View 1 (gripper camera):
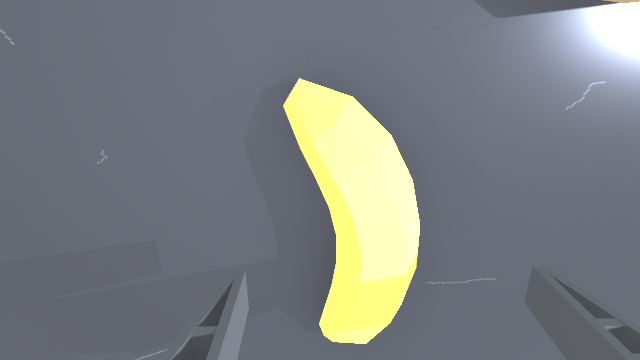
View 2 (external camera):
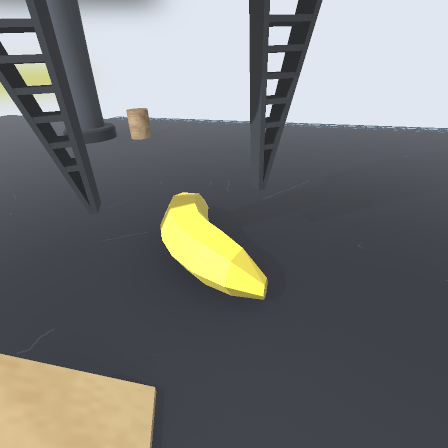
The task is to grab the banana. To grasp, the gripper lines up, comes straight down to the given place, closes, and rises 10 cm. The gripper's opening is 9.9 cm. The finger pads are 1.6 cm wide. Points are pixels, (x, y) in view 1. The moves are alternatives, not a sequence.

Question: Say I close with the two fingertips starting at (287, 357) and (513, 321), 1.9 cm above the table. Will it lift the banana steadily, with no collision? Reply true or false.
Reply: false

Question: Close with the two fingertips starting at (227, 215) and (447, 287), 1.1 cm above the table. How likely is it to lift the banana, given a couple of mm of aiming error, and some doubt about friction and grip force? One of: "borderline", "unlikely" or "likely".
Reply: likely

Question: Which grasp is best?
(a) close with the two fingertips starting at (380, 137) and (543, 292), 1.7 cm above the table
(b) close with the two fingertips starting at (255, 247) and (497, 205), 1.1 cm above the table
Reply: (b)
